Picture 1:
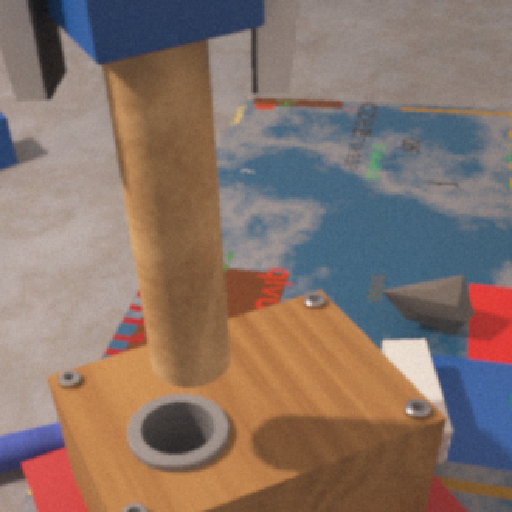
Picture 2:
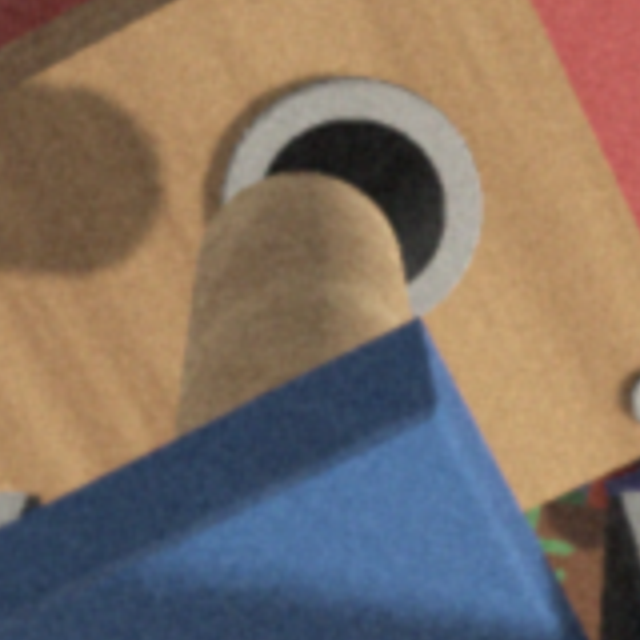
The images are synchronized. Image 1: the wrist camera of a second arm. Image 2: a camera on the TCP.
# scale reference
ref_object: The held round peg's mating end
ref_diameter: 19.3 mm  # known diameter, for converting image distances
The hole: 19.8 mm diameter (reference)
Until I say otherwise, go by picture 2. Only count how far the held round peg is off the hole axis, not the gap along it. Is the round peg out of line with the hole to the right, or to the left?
left
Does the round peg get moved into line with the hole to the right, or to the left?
right
